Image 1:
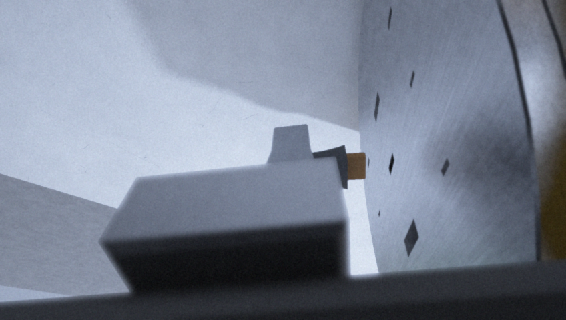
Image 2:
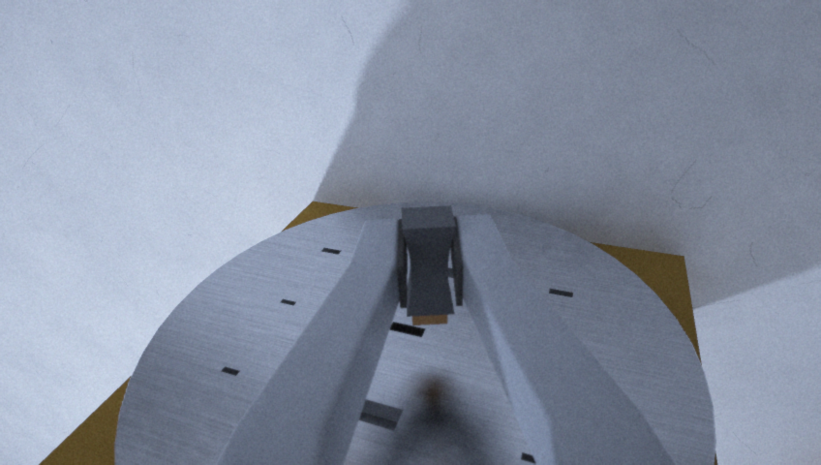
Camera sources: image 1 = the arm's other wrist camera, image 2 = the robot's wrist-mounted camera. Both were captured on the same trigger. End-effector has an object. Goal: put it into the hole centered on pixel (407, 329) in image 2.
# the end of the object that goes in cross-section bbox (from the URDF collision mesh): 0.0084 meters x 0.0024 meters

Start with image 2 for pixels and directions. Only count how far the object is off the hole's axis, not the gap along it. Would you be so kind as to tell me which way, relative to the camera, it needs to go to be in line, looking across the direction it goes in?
Away from the camera
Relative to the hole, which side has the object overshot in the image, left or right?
Right
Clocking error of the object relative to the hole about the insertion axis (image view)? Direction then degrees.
CCW 22 deg
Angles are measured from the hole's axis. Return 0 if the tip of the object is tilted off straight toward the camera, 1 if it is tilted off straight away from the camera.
0
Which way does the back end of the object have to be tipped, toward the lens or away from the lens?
Toward the lens
